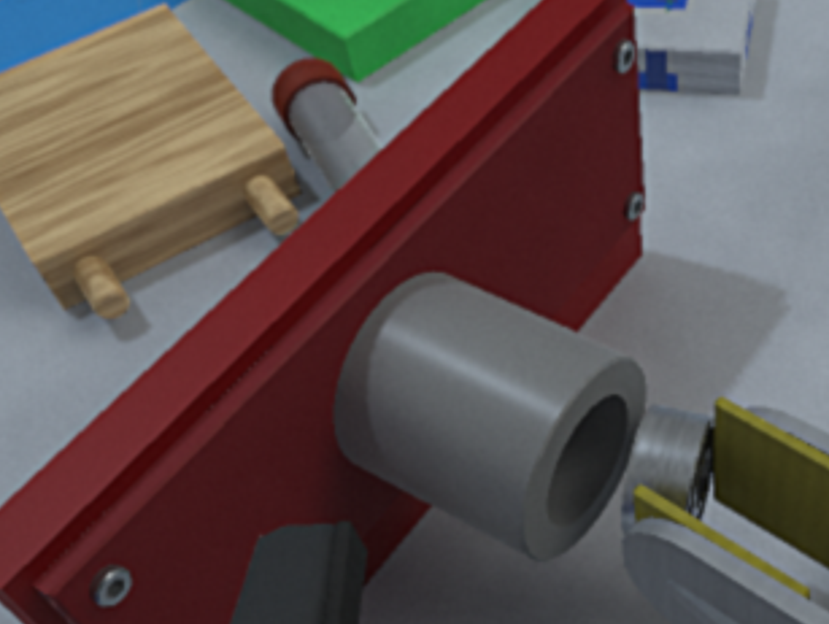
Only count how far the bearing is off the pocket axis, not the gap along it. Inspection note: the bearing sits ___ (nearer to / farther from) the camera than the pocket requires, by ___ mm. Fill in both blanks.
Farther from, 8 mm
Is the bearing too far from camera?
Yes
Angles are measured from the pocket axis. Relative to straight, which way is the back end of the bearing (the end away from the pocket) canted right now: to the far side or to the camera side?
Far side
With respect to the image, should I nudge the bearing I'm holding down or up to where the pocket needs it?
down
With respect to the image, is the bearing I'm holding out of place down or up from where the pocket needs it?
up
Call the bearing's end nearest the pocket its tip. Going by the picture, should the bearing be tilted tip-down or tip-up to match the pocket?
tip-up
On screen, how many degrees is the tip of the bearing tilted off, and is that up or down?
13.8°, down
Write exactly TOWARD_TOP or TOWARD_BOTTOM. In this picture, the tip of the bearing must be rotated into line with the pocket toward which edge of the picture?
TOWARD_TOP
